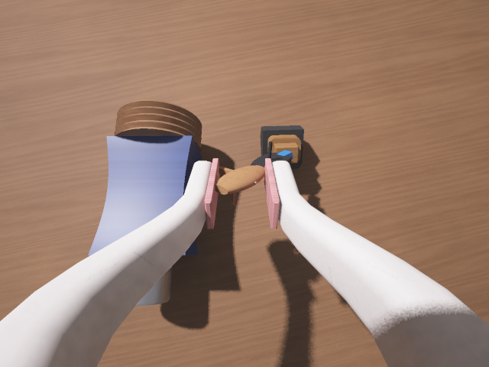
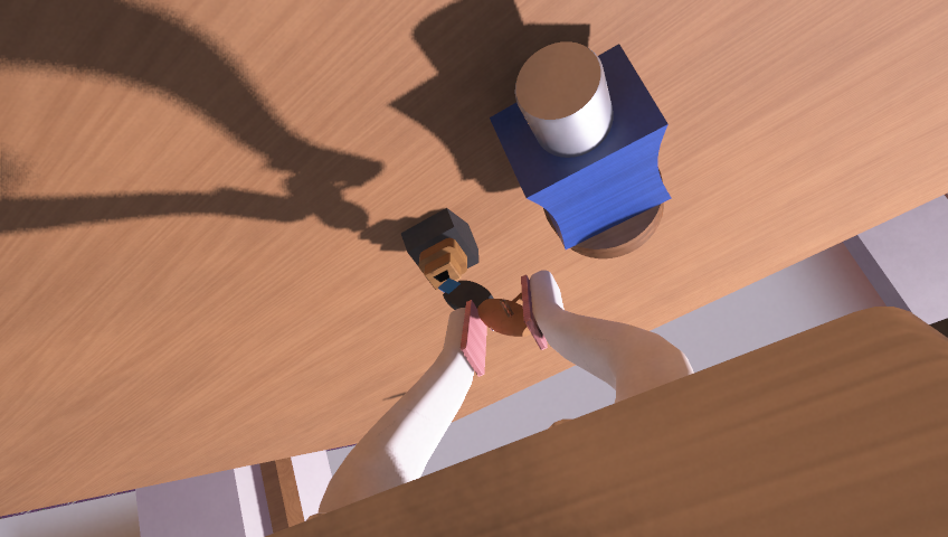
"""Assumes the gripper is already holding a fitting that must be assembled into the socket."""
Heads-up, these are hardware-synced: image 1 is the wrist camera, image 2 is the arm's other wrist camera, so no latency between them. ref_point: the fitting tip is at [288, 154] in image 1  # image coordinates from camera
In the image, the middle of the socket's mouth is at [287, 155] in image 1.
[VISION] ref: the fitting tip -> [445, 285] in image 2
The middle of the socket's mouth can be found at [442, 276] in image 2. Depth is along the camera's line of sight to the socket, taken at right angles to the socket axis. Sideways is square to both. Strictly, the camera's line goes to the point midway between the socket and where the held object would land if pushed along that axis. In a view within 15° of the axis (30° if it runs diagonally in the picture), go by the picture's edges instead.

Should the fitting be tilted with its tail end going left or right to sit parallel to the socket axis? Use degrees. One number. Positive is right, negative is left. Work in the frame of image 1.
29
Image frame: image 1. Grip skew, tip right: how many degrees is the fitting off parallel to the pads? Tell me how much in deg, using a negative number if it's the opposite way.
35
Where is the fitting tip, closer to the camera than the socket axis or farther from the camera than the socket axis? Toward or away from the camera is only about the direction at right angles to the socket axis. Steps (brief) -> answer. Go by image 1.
Image 1: tip at [288, 154], socket at [287, 155]
Image 2: tip at [445, 285], socket at [442, 276]
Let g be the gap along the axis, d the offset away from image 1's camera, and s the offset to the right in image 1
s ≈ 0.6 mm
In image 1 it looks -0.1 mm out along the axis: 0.34 g + 0.94 d - 0.01 s = -0.1
In image 2 it looks 2.7 mm out along the axis: 0.55 g - 0.37 d + 0.75 s = 2.7
Solving: g = 3.2 mm, d = -1.3 mm
Answer: Closer
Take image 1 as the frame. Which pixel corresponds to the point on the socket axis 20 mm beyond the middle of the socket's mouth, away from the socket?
[296, 173]
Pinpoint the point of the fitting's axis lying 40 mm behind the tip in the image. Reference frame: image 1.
[222, 188]
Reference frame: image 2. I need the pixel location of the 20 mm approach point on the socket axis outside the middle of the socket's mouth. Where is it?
[440, 317]
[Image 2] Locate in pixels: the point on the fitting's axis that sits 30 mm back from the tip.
[502, 315]
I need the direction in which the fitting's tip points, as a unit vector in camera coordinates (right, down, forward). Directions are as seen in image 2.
[-0.53, -0.22, 0.82]
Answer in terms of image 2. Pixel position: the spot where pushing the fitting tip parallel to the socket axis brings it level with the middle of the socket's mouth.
[445, 280]
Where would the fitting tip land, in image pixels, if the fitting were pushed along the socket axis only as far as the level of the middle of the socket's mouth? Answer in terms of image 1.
[286, 151]
